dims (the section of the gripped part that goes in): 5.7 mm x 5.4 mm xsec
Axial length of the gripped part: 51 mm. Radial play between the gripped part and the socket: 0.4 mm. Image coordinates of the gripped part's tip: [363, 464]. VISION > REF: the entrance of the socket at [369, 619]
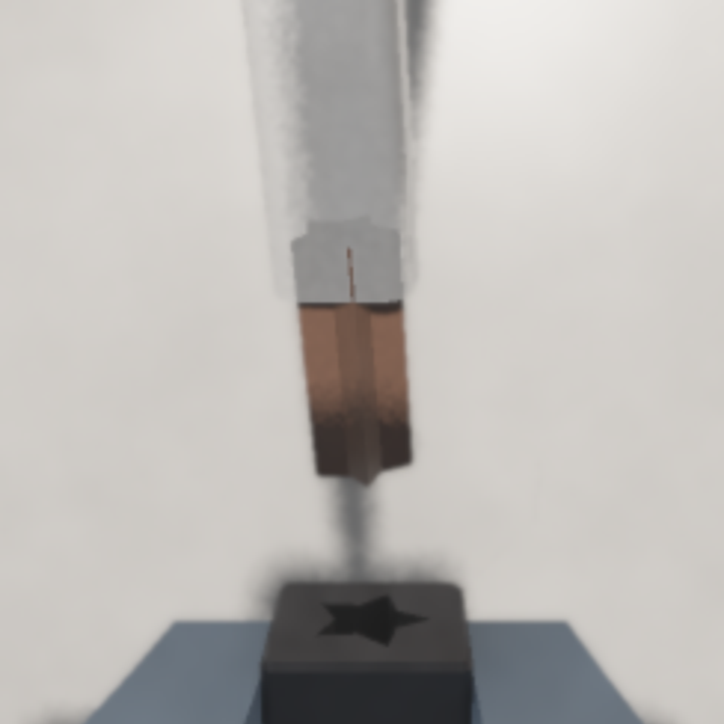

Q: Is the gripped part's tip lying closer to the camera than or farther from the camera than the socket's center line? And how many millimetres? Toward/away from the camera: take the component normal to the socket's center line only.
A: Farther, 0.2 mm
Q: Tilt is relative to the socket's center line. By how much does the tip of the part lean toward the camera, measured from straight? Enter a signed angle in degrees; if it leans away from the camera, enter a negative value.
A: -11°
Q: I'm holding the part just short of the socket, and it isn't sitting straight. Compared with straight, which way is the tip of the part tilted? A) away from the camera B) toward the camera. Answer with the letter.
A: A
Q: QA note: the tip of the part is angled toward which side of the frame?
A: Right
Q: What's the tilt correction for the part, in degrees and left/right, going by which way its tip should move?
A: 4° left
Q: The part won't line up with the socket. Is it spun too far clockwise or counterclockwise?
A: It's spun 10° too far clockwise.
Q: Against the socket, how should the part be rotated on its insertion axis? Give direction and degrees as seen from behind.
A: Anticlockwise 10°
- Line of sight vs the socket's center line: 64 degrees
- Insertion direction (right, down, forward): [0.00, 0.97, 0.26]
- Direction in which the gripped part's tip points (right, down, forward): [0.06, 0.90, 0.43]
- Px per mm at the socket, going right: 16.8
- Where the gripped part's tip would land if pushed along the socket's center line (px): [364, 617]
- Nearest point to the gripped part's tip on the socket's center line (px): [367, 465]
